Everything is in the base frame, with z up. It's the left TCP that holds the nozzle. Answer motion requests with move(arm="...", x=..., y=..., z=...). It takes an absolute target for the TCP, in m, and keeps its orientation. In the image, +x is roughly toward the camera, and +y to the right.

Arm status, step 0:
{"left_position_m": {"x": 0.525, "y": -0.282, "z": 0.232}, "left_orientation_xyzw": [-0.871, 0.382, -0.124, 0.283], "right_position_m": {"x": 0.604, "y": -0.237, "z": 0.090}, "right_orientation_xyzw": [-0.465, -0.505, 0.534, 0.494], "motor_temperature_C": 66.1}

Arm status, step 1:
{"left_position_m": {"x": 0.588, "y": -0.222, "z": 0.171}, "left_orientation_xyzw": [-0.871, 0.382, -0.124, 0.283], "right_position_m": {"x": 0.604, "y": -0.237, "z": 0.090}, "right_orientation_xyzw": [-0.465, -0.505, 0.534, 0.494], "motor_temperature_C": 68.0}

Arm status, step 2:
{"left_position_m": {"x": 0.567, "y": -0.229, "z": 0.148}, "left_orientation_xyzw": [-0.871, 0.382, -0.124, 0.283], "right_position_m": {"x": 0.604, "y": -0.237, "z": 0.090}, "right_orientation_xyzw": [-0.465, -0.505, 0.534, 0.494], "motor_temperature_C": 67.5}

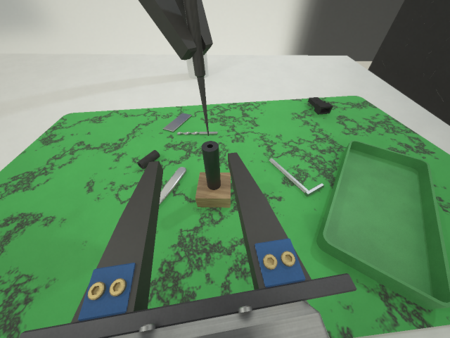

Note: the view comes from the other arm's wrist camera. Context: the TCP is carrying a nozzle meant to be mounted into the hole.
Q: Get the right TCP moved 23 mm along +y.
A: move(arm="right", x=0.604, y=-0.214, z=0.090)

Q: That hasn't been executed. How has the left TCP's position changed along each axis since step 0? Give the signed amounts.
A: {"x": 0.042, "y": 0.053, "z": -0.084}

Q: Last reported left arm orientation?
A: [-0.871, 0.382, -0.124, 0.283]
